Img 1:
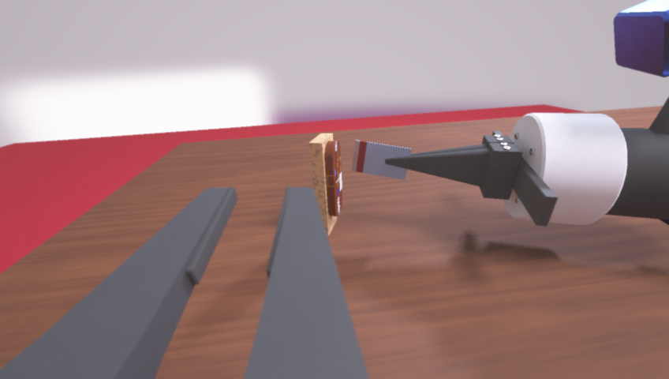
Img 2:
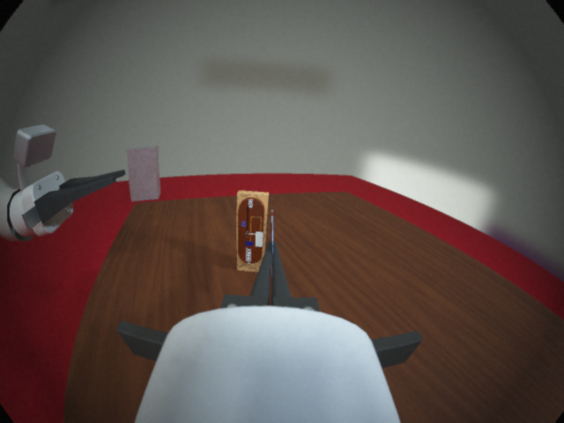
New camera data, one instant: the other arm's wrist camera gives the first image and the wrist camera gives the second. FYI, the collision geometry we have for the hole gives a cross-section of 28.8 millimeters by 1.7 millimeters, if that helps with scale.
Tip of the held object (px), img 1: (353, 155)
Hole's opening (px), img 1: (336, 168)
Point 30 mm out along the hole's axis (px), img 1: (374, 170)
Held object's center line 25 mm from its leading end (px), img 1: (382, 160)
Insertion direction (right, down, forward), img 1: [-0.96, -0.08, 0.27]
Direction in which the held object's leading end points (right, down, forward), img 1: [-0.97, -0.18, 0.17]
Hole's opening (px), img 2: (247, 221)
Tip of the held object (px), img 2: (271, 224)
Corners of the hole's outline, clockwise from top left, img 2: (246, 206), (248, 206), (248, 236), (246, 236)
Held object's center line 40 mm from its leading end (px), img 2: (272, 256)
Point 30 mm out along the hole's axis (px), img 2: (242, 238)
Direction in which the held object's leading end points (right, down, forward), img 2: [-0.06, -0.51, 0.86]
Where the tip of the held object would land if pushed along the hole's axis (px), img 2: (271, 220)
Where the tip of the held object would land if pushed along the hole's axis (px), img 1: (342, 155)

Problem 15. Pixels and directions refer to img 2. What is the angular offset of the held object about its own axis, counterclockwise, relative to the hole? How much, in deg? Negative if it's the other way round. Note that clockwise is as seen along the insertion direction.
2

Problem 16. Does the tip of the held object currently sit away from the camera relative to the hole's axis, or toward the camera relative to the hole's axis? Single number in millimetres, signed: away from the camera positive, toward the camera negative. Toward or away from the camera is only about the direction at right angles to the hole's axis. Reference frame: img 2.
-6.1

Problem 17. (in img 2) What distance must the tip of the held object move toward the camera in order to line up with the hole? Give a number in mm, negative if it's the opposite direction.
-6.1

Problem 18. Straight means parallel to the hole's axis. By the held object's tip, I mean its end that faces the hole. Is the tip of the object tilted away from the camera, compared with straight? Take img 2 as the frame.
No

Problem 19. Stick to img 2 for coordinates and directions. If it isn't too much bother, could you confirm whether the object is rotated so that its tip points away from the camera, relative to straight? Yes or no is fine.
No

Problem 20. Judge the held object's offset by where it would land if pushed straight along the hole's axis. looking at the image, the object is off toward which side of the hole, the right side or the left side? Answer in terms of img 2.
the right side

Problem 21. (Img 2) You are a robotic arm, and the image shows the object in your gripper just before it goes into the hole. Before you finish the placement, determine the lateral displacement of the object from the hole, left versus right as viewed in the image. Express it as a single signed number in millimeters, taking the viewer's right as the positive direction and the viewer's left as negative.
+20.6 mm
